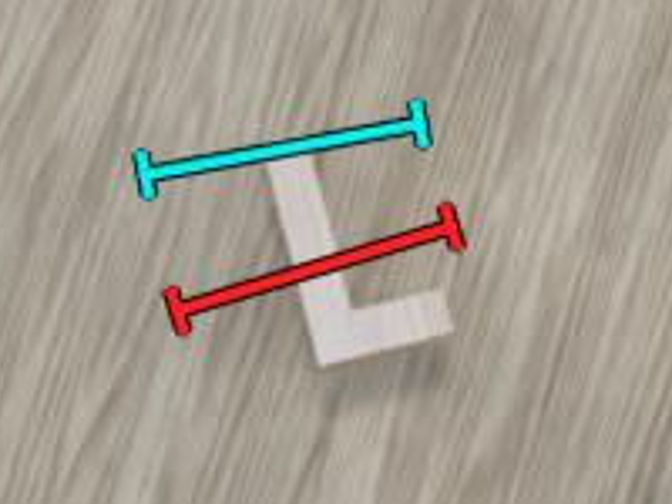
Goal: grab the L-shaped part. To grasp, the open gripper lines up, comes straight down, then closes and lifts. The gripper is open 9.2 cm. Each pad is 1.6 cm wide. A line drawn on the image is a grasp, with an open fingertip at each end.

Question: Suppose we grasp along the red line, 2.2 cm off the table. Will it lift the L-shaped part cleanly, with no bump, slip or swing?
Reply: Yes.
